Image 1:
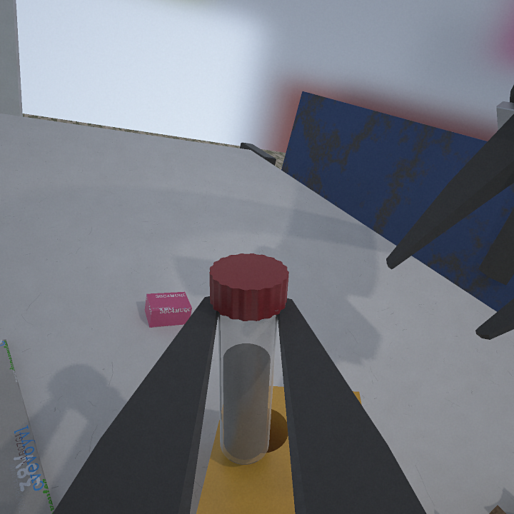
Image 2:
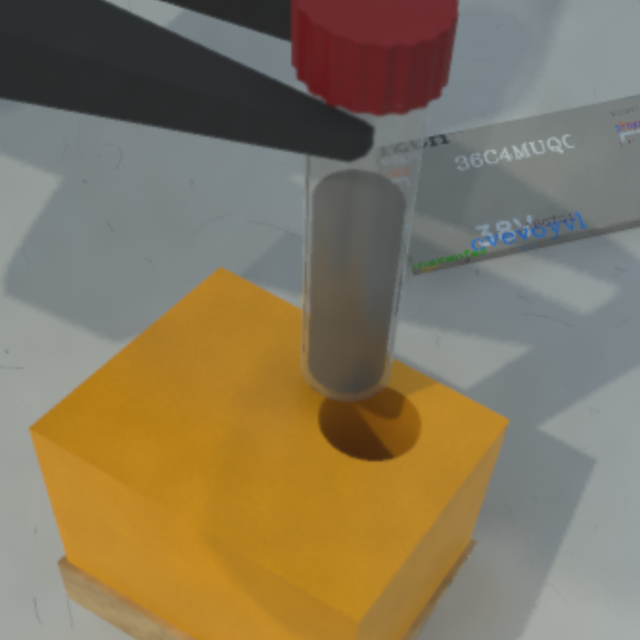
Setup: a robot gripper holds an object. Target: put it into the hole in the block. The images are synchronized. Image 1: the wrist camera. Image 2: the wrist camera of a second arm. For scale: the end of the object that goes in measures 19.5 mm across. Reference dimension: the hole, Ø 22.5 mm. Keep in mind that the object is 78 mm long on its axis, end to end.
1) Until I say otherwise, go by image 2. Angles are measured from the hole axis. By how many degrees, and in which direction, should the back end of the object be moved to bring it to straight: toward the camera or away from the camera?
3°, away from the camera
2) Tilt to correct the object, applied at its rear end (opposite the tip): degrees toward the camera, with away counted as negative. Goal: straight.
-3°
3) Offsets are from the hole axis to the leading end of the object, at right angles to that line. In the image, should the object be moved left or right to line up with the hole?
Right
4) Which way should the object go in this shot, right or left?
It should go right.
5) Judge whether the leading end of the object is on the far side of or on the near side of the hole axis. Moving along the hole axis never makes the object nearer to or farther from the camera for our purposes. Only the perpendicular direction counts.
Far side
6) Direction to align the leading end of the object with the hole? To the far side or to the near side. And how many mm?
10.1 mm to the near side
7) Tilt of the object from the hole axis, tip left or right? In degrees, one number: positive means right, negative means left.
+1
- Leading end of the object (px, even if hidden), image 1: (244, 443)
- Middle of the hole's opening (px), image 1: (262, 428)
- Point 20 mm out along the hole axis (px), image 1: (261, 394)
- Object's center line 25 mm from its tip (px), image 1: (245, 397)
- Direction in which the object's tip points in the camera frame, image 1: [-0.03, 0.91, 0.42]
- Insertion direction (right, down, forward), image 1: [0.03, 0.91, 0.42]
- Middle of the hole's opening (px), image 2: (370, 420)
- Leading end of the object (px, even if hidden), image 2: (346, 369)
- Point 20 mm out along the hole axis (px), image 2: (380, 351)
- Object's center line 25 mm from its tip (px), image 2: (353, 280)
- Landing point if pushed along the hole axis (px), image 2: (344, 382)
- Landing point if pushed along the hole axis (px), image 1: (245, 449)
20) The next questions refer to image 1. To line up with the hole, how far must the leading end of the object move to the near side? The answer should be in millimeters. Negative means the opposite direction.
-9.3
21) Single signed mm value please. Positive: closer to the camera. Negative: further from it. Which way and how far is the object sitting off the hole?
9.3
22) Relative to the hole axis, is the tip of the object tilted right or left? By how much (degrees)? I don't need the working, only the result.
4° left
